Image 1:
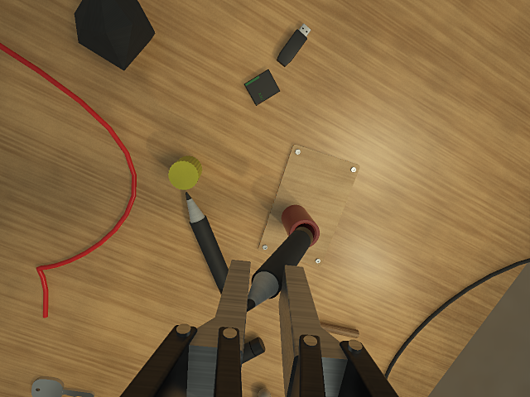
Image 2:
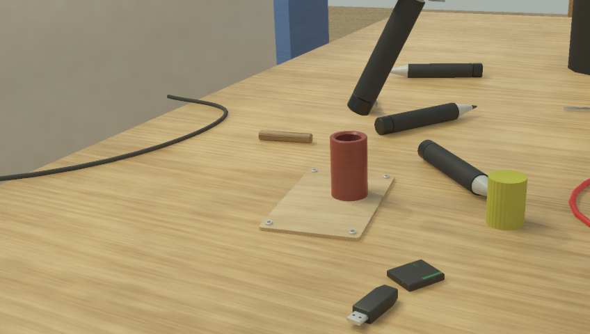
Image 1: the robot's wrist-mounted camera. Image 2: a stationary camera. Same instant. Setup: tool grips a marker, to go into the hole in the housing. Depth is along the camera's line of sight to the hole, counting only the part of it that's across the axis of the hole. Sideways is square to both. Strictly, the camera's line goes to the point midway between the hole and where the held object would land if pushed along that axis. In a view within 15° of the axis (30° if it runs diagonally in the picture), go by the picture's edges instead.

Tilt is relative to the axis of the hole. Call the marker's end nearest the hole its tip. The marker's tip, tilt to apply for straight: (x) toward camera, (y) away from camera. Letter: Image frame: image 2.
x

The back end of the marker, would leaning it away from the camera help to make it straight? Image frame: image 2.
Yes
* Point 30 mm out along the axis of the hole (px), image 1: (314, 250)
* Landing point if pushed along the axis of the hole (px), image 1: (297, 227)

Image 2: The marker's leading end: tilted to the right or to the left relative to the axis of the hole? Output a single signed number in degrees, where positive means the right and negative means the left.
-26

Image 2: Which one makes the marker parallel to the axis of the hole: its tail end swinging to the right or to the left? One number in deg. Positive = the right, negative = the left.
-26
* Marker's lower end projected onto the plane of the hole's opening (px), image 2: (357, 138)
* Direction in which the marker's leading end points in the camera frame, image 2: [-0.40, 0.83, 0.39]
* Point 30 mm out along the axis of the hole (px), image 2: (347, 91)
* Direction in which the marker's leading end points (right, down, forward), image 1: [0.35, -0.18, 0.92]
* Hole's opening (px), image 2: (348, 136)

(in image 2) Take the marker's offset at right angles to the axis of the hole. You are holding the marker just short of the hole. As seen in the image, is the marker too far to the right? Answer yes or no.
Yes
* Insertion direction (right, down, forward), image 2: [0.04, 0.93, 0.35]

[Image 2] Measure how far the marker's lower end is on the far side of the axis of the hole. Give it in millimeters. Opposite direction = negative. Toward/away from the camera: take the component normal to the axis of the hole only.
-5.5

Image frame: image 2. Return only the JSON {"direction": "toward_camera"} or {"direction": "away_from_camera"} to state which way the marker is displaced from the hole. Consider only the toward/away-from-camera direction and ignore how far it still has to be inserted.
{"direction": "toward_camera"}
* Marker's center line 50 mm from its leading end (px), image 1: (282, 262)
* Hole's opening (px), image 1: (304, 234)
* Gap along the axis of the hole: 19.1 mm
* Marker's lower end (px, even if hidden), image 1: (302, 236)
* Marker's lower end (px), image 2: (357, 110)

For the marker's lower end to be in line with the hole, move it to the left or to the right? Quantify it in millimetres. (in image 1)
Right, 2.1 mm
